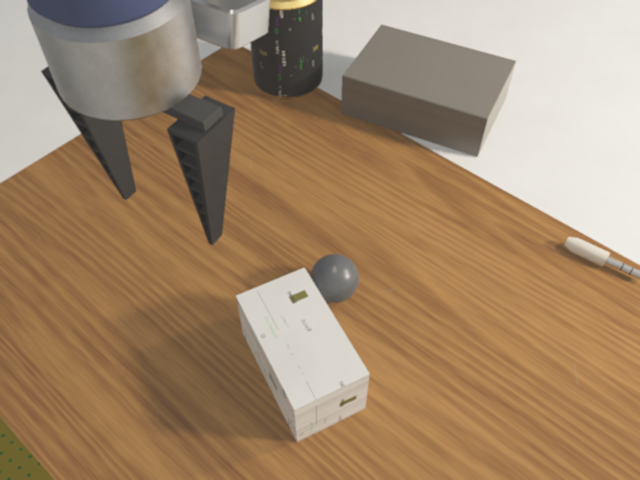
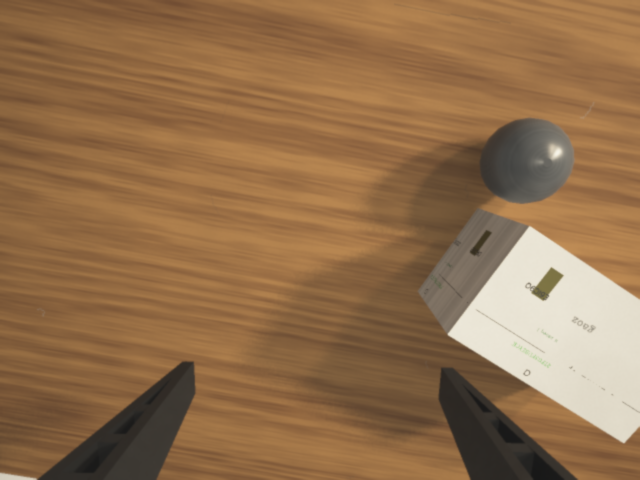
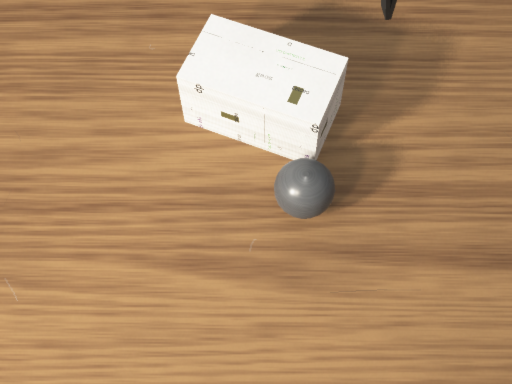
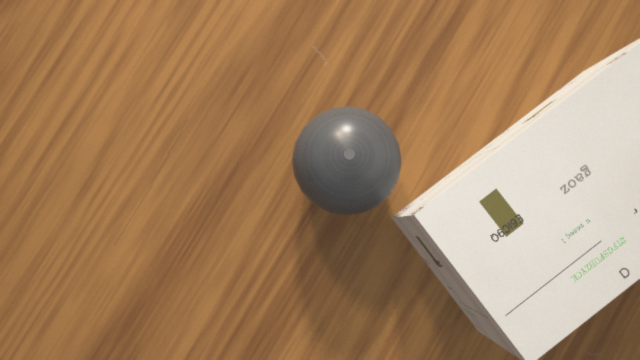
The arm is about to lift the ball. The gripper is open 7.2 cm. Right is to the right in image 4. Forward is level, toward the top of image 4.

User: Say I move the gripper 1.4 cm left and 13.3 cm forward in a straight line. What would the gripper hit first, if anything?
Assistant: Nothing
